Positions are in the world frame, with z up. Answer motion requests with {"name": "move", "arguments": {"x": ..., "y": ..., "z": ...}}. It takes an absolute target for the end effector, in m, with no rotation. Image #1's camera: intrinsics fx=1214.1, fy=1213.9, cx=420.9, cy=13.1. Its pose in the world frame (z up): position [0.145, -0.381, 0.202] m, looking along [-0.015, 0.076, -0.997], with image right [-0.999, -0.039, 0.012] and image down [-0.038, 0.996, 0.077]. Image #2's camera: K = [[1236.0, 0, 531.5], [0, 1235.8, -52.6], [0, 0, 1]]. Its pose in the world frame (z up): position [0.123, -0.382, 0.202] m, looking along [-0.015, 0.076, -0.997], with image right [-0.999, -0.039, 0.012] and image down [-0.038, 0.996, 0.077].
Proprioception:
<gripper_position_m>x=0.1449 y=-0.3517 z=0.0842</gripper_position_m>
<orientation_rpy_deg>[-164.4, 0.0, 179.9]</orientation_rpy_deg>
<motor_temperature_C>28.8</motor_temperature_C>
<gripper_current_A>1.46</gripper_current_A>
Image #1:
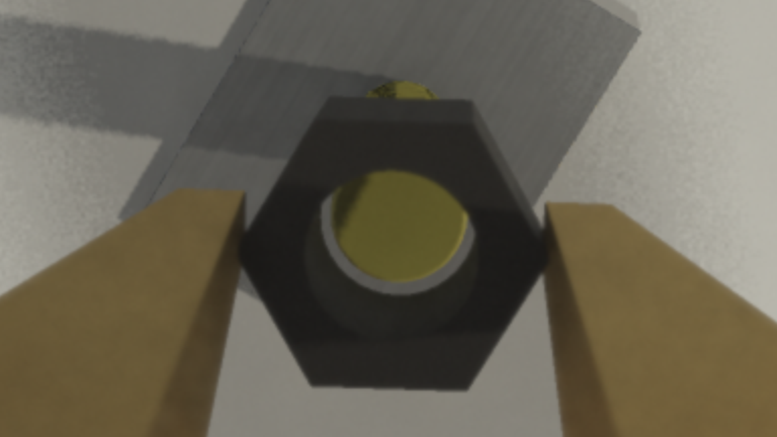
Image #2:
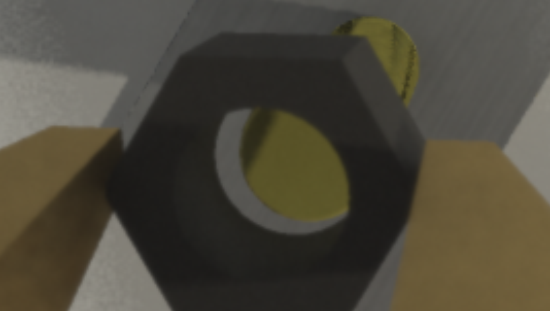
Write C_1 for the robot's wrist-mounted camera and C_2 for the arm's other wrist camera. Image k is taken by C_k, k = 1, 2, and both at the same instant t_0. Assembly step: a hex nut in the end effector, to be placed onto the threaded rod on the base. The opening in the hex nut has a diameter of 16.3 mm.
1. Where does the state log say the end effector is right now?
x=0.1449 y=-0.3517 z=0.0842
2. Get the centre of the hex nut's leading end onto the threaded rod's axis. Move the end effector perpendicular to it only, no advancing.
{"name": "move", "arguments": {"x": 0.1449, "y": -0.3498, "z": 0.0842}}
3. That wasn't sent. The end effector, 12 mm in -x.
{"name": "move", "arguments": {"x": 0.1329, "y": -0.3517, "z": 0.0842}}
